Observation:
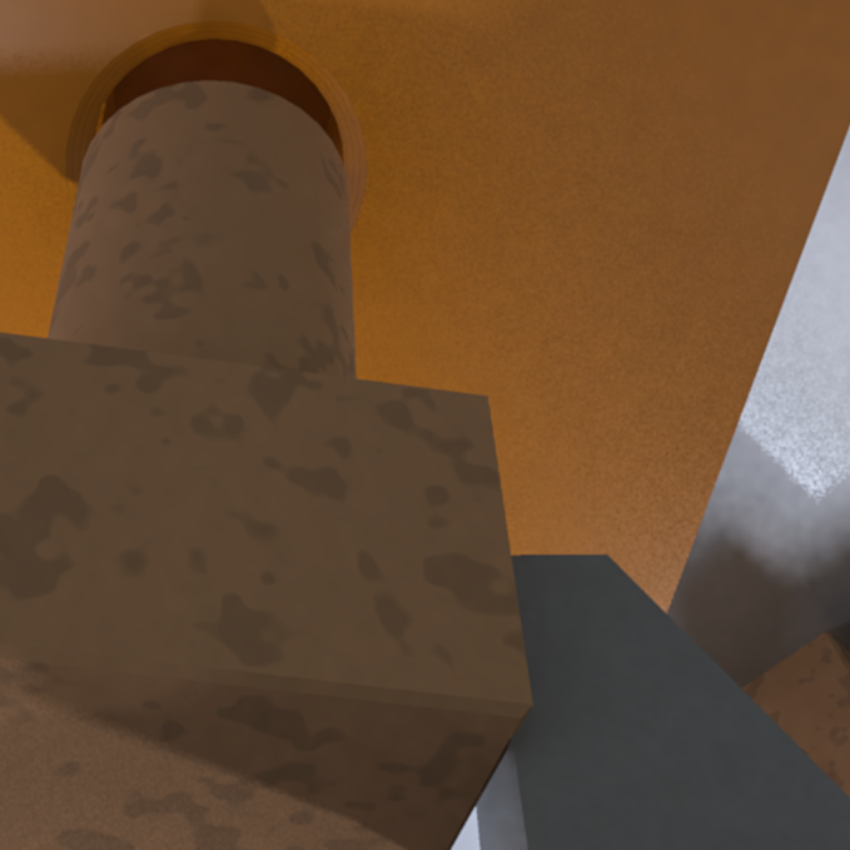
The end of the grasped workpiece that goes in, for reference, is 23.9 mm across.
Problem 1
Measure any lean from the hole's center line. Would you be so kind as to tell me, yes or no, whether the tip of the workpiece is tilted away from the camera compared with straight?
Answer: No
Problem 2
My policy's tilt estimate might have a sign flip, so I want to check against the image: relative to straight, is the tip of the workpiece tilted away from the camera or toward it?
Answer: The tip is tilted toward the camera.
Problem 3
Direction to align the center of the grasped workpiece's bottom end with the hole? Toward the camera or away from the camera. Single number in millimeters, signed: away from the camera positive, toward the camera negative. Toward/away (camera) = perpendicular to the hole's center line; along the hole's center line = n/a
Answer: 0.0
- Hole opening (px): (215, 174)
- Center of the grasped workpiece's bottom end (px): (213, 197)
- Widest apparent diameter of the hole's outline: 258 px
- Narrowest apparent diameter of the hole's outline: 247 px
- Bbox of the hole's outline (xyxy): [86, 43, 345, 293]
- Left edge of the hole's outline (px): (86, 161)
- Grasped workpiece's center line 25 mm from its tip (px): (198, 396)
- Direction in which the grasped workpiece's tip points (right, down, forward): [0.04, -0.70, 0.72]
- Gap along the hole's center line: 6.9 mm
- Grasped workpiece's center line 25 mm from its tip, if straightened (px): (202, 312)
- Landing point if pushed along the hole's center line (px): (215, 173)
